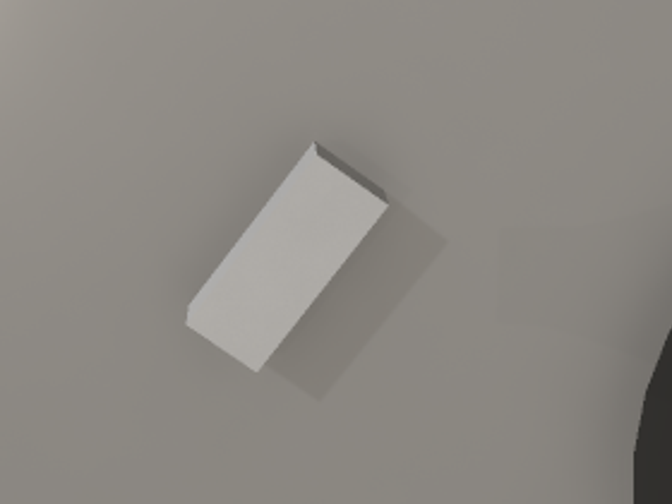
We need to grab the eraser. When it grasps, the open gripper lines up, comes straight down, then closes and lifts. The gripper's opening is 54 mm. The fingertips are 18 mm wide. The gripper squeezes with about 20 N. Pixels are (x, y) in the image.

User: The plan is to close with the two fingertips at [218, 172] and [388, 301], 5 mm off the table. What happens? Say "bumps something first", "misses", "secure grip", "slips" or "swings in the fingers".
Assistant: secure grip
